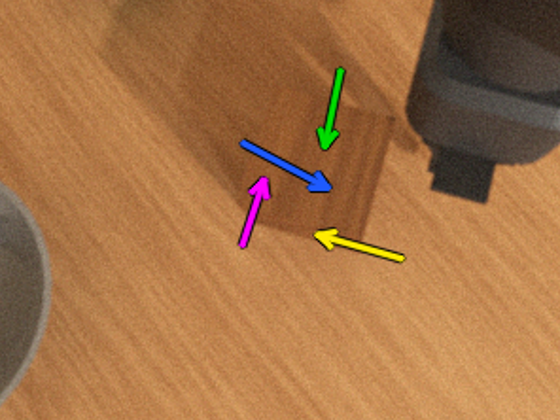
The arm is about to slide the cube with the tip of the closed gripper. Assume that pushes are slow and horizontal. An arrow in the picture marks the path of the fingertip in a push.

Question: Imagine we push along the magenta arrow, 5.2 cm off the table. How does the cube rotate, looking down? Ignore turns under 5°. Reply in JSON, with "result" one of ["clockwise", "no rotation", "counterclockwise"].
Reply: {"result": "clockwise"}
